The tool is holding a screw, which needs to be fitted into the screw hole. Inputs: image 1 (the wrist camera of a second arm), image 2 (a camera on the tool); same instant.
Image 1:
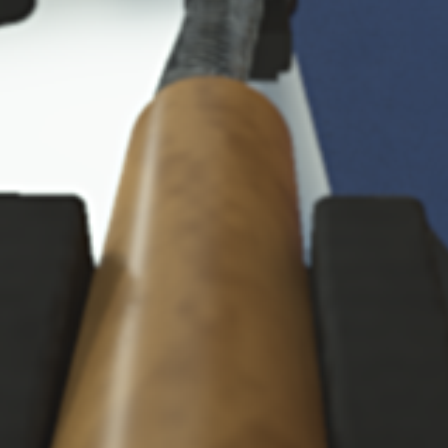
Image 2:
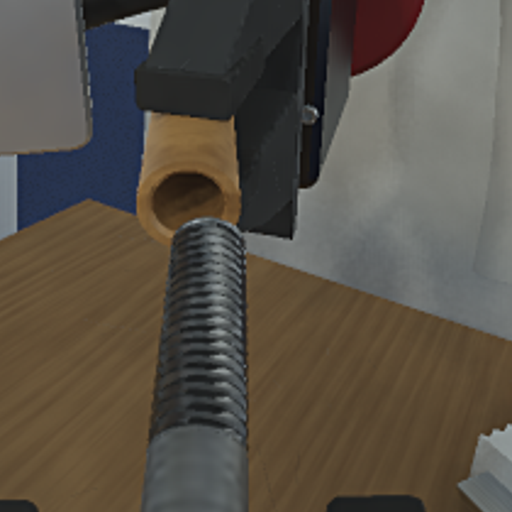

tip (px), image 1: [194, 108]
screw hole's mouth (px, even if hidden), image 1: [210, 153]
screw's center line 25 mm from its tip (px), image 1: [226, 4]
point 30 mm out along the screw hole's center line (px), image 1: [219, 13]
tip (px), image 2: [208, 243]
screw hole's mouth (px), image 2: [188, 207]
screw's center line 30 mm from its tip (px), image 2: [197, 459]
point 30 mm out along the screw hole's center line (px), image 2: [181, 354]
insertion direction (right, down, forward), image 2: [-0.01, -0.47, 0.88]
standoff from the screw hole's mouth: 12 mm
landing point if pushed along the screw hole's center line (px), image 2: [208, 194]
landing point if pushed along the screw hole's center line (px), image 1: [186, 182]
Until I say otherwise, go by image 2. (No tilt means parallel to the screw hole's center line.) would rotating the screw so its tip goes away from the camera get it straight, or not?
yes
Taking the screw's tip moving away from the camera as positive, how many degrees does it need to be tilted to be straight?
7°
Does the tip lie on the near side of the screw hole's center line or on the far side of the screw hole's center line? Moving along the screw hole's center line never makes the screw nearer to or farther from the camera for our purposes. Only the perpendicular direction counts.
near side
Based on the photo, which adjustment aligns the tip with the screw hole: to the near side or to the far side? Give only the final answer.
far side
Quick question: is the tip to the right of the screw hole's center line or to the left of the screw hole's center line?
right
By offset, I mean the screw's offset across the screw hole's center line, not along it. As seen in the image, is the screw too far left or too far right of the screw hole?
Too far right
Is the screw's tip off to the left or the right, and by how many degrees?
The right, 2°
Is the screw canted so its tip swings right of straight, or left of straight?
Right
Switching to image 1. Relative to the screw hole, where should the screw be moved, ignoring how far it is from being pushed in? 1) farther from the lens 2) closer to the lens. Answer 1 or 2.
2
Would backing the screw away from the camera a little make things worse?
Yes
